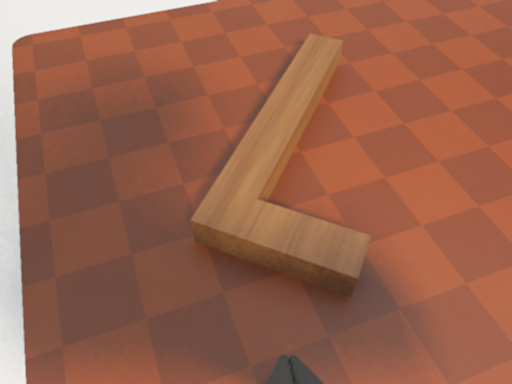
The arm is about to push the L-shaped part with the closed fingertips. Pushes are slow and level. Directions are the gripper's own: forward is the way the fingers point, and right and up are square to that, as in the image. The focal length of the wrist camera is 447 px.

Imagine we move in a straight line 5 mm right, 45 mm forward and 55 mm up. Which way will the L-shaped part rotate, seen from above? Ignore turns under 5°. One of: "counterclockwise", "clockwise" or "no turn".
no turn

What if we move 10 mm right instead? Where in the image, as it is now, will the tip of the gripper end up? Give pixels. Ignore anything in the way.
(320, 378)
